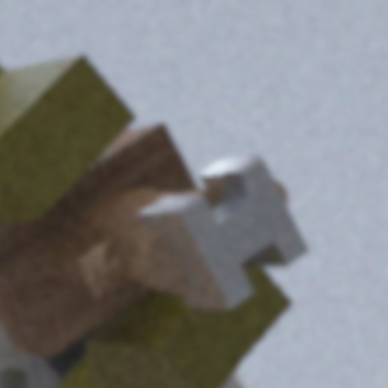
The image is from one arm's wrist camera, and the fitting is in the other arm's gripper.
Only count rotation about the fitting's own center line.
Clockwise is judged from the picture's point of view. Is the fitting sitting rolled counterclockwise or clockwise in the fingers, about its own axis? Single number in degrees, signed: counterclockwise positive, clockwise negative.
-13.0

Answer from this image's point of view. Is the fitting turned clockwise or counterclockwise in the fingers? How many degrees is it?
Clockwise, 13.0°

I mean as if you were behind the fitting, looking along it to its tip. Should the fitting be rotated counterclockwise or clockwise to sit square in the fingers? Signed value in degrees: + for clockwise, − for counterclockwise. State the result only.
13.0

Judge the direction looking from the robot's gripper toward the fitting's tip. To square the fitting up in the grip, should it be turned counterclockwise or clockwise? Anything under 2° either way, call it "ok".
Clockwise
